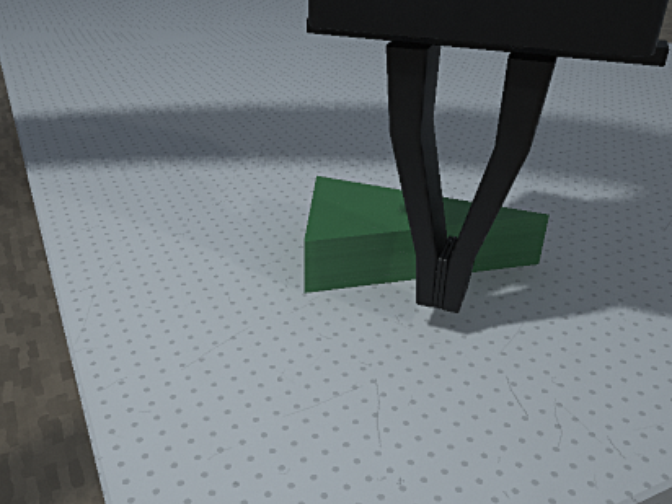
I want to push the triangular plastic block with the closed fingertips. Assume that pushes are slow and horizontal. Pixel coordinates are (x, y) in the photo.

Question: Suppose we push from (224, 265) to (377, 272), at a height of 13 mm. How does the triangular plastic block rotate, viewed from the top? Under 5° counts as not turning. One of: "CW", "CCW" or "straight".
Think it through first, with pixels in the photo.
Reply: In the photo, it goes mostly right.
The center of mass is at (387, 233).
The push's line passes below the center of mass.
Pushing right, below the center of mass, turns it counterclockwise.
Answer: CCW
